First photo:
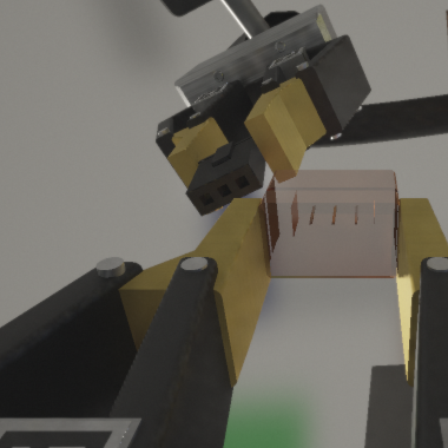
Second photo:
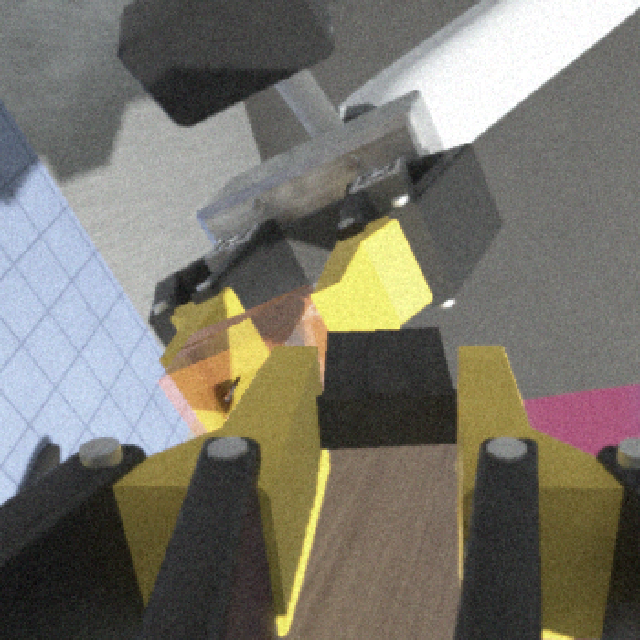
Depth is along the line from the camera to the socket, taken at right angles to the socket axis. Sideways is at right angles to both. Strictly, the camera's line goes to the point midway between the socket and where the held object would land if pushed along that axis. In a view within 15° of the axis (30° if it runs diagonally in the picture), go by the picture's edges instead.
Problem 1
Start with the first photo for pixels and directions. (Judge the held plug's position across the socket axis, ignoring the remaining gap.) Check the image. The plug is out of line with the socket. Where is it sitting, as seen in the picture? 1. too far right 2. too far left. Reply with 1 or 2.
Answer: 2
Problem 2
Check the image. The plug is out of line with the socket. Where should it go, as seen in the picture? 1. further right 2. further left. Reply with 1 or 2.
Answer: 1
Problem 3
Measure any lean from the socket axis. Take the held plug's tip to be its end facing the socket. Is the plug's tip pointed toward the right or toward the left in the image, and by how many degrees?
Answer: Toward the right, 7°
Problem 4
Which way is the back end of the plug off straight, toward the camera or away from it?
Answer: Away from the camera, by 4°.
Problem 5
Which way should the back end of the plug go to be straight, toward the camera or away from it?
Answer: Toward the camera, by 4°.
